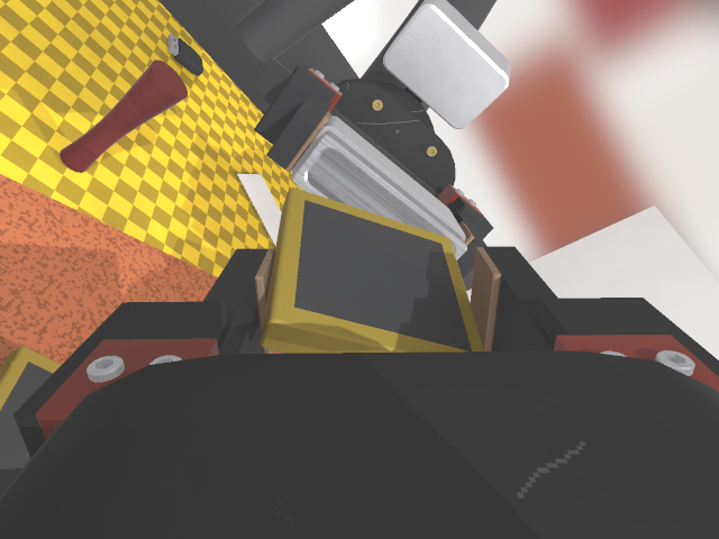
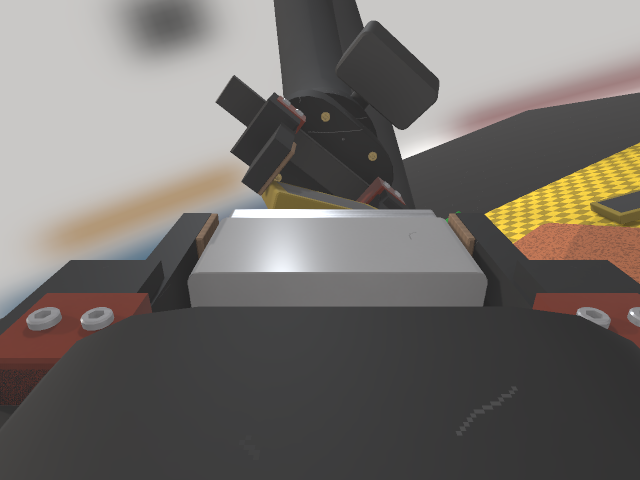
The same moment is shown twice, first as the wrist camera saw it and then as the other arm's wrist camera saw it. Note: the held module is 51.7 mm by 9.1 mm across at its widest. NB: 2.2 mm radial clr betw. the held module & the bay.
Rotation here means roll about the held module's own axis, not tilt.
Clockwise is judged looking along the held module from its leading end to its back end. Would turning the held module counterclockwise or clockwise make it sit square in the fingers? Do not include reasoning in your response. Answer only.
clockwise
